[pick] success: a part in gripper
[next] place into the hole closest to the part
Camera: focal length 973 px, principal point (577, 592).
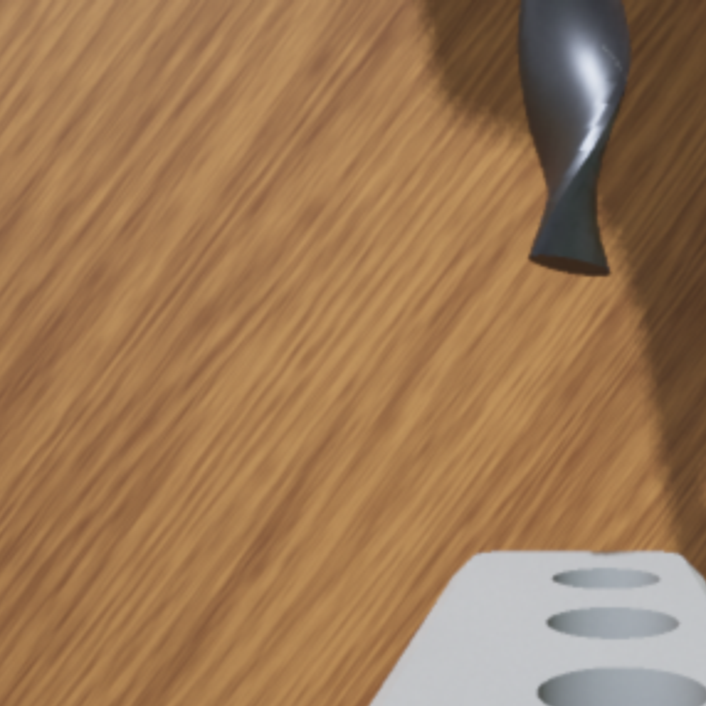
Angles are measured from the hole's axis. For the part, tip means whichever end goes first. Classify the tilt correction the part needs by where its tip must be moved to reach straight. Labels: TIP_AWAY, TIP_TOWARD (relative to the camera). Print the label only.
TIP_AWAY
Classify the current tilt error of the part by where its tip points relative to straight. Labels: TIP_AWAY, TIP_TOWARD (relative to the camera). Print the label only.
TIP_TOWARD
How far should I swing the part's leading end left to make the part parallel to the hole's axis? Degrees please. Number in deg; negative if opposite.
-1
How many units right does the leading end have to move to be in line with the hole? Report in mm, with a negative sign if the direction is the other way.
+3
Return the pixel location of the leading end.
(571, 266)
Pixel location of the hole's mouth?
(606, 578)
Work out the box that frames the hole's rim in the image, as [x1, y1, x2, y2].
[552, 568, 660, 589]
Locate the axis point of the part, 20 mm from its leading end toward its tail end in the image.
(574, 32)
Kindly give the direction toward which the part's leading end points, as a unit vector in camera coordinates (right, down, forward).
[-0.02, 1.00, 0.10]
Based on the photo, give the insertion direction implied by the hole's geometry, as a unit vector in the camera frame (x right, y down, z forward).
[0.00, 0.98, 0.21]
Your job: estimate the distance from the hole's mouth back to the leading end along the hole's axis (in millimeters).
29 mm
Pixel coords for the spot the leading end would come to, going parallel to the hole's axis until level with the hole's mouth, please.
(571, 586)
